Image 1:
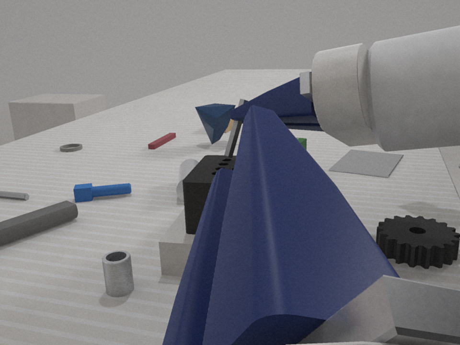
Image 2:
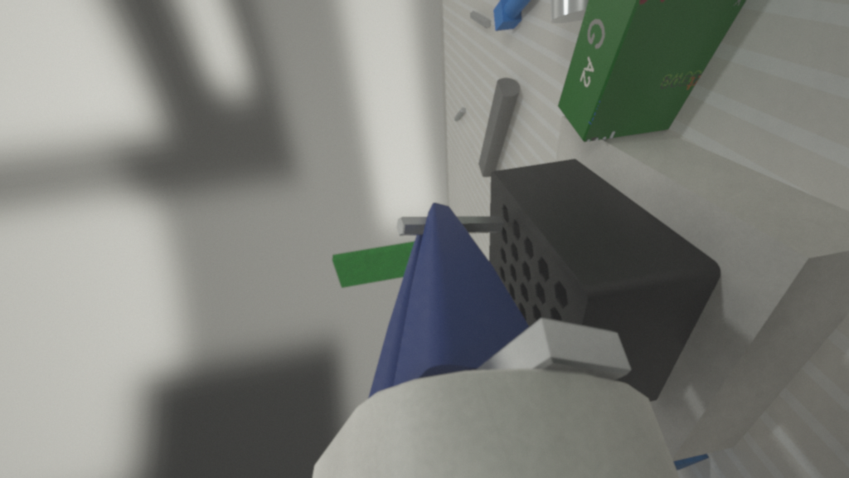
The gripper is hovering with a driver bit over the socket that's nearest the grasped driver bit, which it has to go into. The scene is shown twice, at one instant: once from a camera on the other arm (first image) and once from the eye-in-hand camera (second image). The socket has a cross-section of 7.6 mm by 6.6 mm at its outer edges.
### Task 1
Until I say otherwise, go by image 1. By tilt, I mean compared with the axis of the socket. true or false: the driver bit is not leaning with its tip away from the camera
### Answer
true

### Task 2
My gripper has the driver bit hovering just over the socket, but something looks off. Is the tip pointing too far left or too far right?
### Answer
Too far left.

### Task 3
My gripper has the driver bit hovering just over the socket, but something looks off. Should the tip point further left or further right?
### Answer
Further right.

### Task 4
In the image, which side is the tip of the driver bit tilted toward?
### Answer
Left

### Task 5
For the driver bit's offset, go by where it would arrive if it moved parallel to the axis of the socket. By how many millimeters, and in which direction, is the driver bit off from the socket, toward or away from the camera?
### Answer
3 mm toward the camera

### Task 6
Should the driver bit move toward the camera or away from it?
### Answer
away
